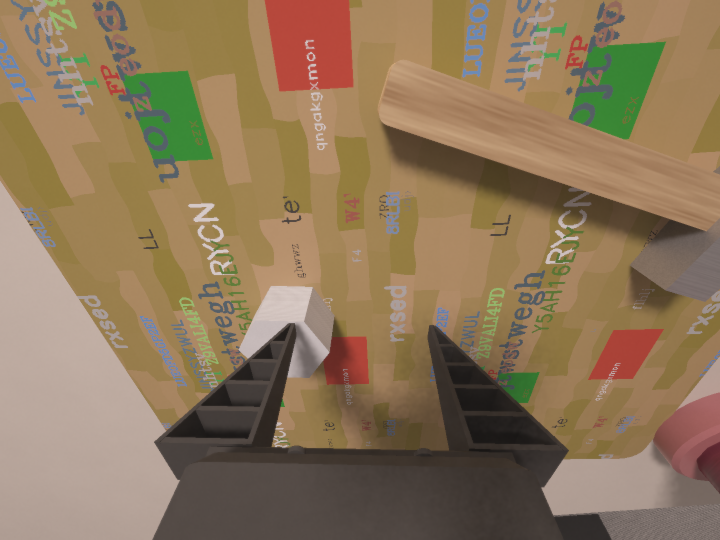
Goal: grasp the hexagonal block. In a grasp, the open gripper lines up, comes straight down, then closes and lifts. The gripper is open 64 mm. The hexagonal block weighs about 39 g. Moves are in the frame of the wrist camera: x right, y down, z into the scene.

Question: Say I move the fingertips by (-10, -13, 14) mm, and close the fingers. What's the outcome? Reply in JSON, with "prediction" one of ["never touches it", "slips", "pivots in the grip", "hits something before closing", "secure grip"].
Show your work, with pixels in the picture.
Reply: Open fingertips: (283, 298) and (404, 300)
Their height above the table: 14 mm
Way in: a finger hits the hexagonal block at (276, 320).
Answer: {"prediction": "hits something before closing"}

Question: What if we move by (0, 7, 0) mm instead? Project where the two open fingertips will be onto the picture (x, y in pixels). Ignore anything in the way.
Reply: (295, 344) and (428, 346)
